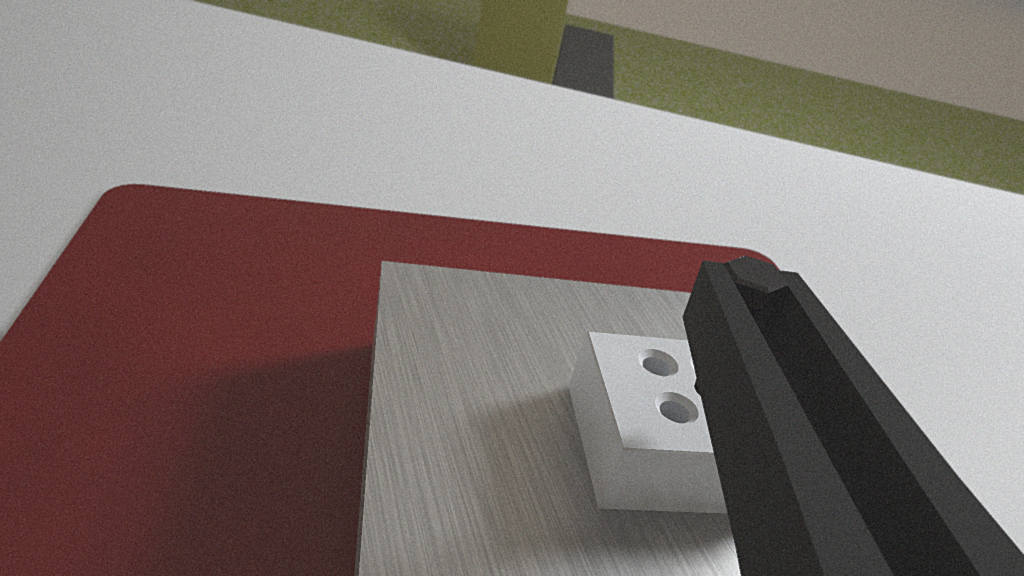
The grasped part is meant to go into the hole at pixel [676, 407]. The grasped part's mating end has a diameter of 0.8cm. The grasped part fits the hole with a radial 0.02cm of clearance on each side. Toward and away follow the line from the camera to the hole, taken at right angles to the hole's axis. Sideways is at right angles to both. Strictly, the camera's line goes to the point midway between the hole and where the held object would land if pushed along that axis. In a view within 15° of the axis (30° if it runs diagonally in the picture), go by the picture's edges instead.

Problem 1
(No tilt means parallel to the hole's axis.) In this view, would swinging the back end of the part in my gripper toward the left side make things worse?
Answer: Yes
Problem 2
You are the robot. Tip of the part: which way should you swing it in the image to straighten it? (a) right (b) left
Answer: b
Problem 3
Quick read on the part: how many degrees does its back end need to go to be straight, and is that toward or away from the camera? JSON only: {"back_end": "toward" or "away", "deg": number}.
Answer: {"back_end": "away", "deg": 2}
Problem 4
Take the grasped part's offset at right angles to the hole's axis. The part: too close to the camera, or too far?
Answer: Too close
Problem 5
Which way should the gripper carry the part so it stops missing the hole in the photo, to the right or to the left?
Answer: It should carry it to the left.
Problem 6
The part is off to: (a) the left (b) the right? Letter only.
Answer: b
